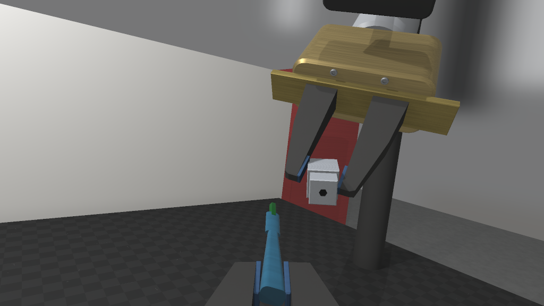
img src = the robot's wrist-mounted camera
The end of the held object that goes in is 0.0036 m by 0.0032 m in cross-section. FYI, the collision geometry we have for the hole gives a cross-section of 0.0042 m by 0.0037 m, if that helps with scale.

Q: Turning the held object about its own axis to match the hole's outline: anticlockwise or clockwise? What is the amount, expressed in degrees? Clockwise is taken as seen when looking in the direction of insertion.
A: Unclear from this view: somewhere between 4.0° anticlockwise and 38.0° anticlockwise. A closer look or another angle would help.
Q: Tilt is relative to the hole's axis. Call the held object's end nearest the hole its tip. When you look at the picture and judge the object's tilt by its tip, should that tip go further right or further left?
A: The tip should go further right.
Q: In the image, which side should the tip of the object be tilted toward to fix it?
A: Right
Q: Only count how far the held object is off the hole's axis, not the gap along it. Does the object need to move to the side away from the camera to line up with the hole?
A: No
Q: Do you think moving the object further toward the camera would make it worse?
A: No
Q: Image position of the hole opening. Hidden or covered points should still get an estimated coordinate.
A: (323, 192)
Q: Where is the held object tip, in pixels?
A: (272, 205)
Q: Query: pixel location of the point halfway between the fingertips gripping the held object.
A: (272, 268)
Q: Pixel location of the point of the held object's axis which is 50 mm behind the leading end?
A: (272, 262)
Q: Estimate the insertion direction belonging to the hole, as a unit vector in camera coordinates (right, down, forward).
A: [0.14, -0.24, 0.96]
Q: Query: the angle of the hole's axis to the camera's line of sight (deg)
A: 21.3°
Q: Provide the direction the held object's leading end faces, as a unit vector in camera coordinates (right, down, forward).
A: [0.01, -0.25, 0.97]
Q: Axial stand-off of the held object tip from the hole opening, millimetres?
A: 0 mm
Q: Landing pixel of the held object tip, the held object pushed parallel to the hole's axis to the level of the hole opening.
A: (272, 205)
